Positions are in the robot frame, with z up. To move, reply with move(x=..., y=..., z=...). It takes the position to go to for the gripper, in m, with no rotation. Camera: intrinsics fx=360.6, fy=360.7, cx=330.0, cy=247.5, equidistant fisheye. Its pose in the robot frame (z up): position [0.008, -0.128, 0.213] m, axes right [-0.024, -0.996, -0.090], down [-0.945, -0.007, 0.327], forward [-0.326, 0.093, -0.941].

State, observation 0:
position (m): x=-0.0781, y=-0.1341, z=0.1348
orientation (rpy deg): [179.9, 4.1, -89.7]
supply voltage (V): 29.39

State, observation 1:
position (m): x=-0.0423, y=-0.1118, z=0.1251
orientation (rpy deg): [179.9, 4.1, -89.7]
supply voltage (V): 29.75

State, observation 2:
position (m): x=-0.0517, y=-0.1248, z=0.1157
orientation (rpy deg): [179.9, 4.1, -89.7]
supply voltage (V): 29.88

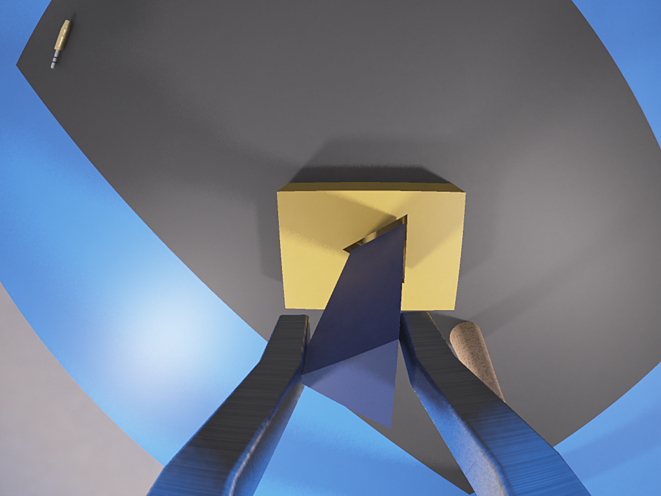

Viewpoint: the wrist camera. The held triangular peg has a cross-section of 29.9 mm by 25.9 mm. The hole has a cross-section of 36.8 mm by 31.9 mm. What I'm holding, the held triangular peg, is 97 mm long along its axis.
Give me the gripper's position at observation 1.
x=-0.0423, y=-0.1118, z=0.1251
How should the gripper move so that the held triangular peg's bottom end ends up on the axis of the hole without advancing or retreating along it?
move(x=-0.0520, y=-0.1244, z=0.1157)
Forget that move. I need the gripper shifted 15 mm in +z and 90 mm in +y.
move(x=-0.0517, y=-0.0348, z=0.1307)
